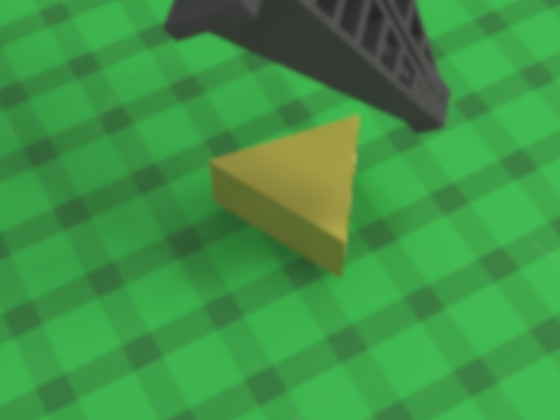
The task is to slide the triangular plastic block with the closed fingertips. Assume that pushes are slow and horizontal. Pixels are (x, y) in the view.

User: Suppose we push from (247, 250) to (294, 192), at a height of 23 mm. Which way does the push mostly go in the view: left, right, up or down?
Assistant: up

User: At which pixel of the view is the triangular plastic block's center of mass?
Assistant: (304, 191)

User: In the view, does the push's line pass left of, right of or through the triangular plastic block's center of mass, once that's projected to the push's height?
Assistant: Through it

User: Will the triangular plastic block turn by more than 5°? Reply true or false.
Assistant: false
